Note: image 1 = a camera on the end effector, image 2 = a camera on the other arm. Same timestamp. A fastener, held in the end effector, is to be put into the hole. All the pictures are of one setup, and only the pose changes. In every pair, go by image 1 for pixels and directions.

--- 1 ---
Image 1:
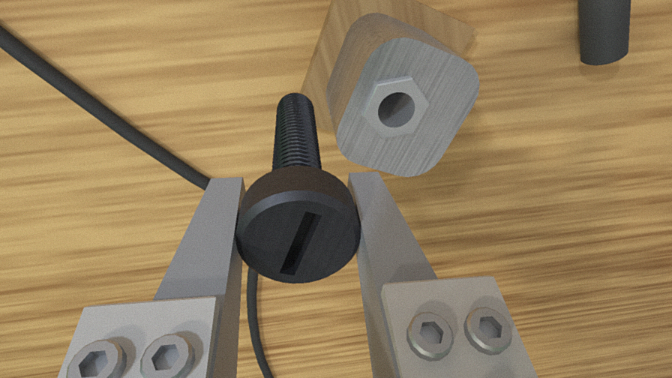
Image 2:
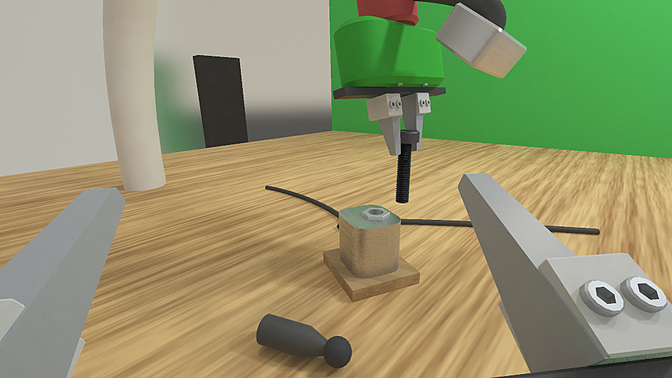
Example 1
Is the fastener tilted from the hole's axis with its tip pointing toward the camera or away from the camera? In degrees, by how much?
0°

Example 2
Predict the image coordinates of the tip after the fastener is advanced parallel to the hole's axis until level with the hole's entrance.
[295, 108]

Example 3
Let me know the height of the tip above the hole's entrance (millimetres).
1.2

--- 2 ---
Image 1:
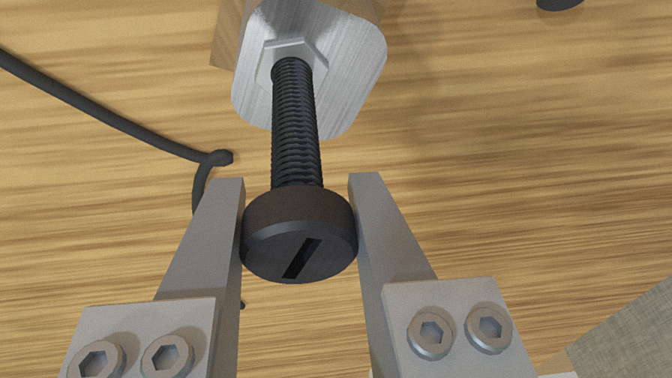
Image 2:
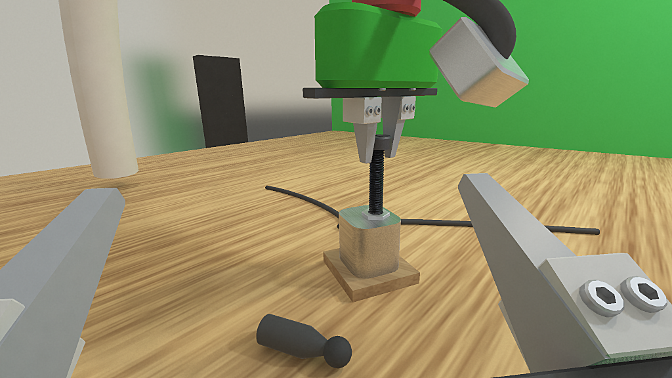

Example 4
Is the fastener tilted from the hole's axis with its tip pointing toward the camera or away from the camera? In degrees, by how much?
0°

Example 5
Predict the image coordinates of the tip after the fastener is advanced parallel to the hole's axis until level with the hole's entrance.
[292, 75]

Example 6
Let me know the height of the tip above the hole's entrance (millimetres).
0.2

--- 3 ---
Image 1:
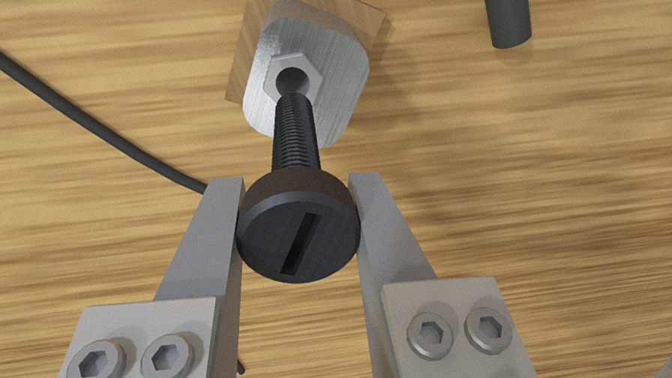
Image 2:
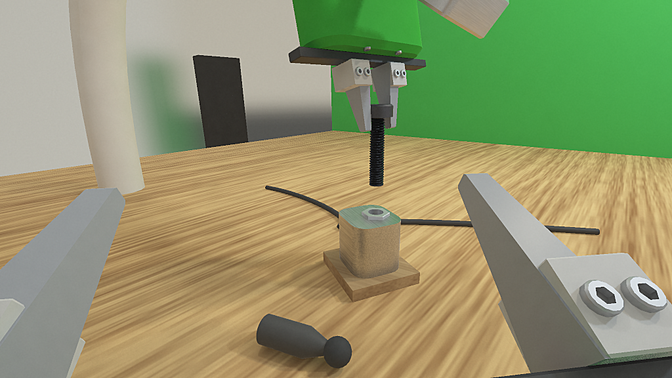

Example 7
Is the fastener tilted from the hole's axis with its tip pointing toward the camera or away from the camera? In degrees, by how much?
0°

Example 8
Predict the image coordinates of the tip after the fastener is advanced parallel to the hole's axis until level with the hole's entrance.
[292, 84]

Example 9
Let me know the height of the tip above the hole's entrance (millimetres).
23.5

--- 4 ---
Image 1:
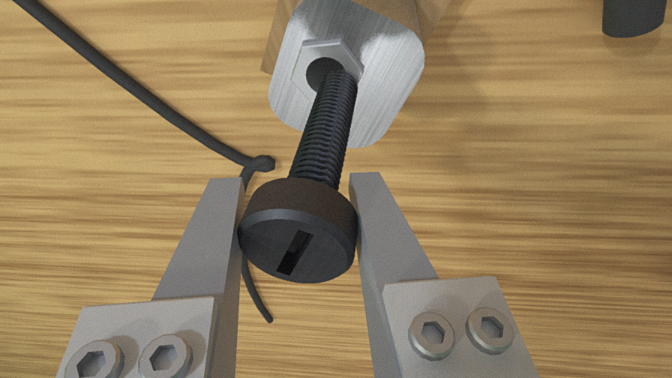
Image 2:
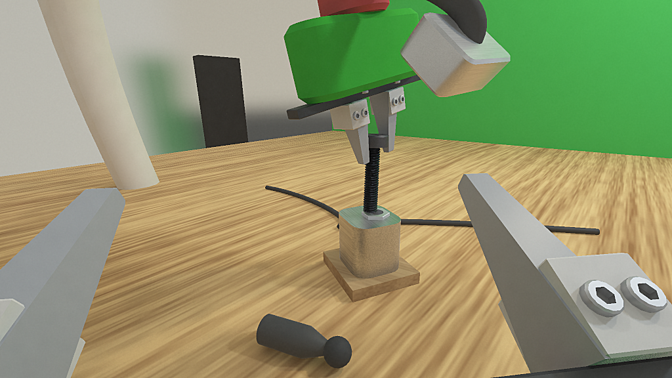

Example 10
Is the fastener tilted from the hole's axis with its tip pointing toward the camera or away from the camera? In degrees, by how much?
1° toward

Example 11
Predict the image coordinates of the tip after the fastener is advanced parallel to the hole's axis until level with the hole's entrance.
[339, 85]

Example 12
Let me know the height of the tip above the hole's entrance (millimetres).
1.2

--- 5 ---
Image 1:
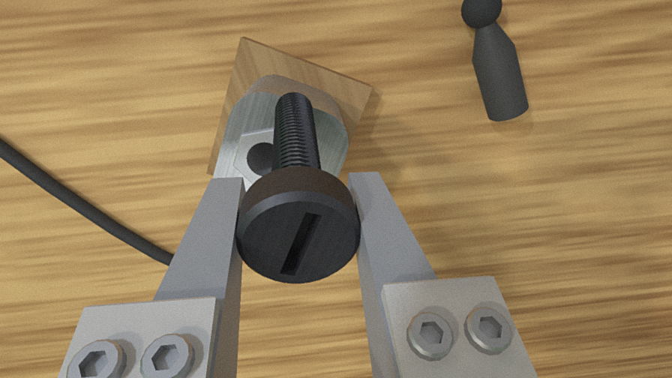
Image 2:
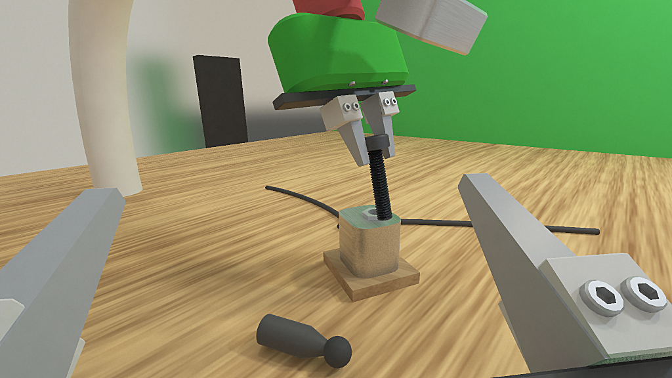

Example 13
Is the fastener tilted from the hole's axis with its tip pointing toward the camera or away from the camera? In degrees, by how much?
9° toward

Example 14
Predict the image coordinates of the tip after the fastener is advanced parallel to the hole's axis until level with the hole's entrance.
[294, 106]

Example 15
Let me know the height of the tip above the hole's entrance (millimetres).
2.9

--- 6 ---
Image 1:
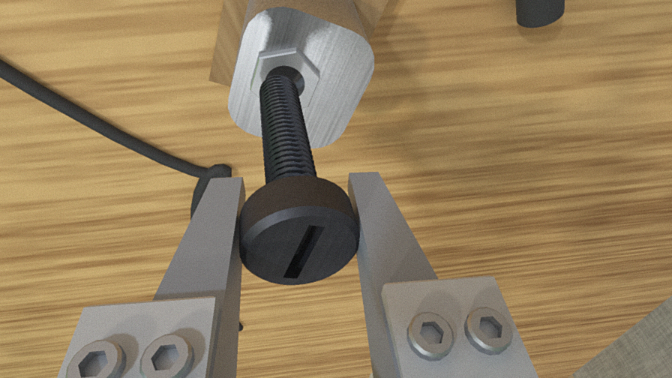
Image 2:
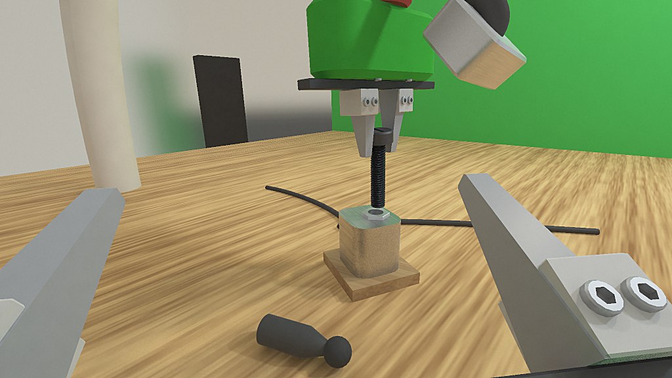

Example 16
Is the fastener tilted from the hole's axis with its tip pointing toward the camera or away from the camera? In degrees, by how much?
3° away

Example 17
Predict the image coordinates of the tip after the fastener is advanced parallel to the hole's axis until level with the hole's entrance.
[278, 83]

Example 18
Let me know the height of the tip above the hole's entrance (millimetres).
5.3
